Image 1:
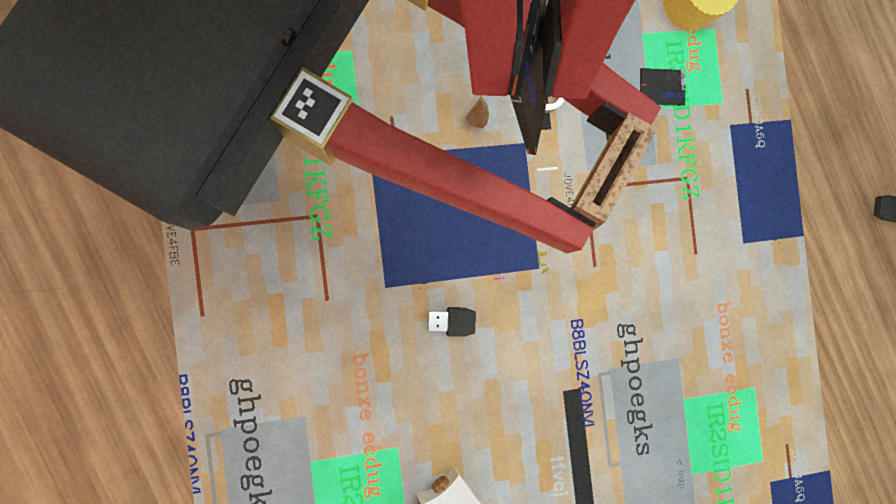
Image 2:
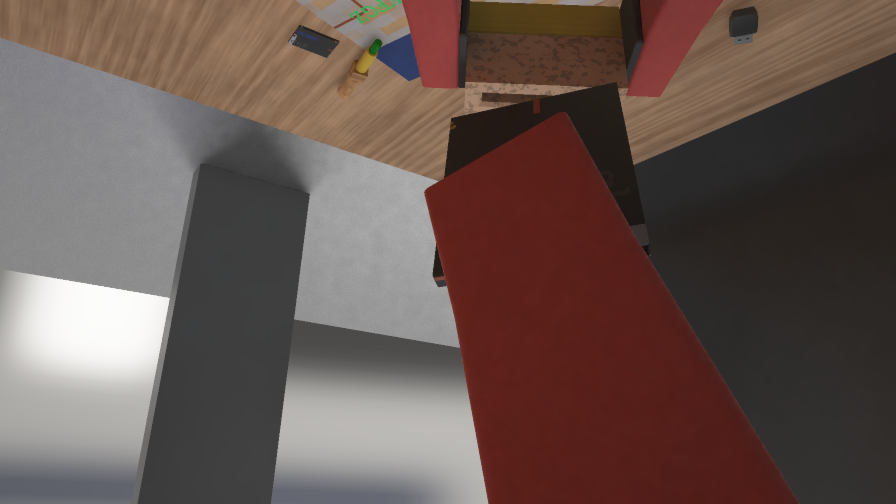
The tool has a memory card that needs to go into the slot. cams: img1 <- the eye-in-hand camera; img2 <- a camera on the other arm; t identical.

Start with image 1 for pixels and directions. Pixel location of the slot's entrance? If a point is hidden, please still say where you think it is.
[617, 166]
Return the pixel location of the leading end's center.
[541, 109]
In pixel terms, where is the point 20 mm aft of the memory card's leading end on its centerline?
[533, 70]
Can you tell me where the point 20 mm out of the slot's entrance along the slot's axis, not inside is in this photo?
[636, 147]
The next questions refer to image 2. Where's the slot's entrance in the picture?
[543, 102]
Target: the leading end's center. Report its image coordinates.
[532, 105]
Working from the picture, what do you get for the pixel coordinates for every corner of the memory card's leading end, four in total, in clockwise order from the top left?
[451, 117], [616, 81], [618, 93], [455, 128]
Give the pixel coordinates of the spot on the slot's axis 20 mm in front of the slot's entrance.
[545, 183]
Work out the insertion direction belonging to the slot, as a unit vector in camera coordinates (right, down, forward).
[0.06, -0.86, 0.51]
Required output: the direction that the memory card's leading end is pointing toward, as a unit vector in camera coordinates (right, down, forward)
[0.07, -0.71, 0.70]
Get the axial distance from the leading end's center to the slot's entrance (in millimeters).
25
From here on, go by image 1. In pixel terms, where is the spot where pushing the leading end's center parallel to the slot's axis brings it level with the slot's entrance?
[530, 138]
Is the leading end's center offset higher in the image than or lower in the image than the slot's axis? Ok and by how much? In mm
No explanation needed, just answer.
8 mm higher
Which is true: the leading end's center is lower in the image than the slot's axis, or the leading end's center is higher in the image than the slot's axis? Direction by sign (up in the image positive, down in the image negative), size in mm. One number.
8
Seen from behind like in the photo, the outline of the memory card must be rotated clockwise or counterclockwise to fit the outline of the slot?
clockwise
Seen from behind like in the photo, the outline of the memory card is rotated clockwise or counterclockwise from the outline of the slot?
counterclockwise
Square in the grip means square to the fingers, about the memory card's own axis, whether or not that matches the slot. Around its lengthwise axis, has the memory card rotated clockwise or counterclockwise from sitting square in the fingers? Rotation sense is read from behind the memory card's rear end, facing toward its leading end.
clockwise
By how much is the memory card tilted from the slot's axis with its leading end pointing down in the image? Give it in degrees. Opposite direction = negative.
6
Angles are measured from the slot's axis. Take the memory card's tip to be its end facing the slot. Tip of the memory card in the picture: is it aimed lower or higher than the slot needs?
lower
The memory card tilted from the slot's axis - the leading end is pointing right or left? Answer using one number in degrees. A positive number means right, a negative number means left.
12
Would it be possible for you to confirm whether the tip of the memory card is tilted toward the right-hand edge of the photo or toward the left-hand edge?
It is tilted toward the right-hand edge.
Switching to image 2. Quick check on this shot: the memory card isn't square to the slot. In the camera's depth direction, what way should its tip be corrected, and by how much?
Toward the camera, 14°
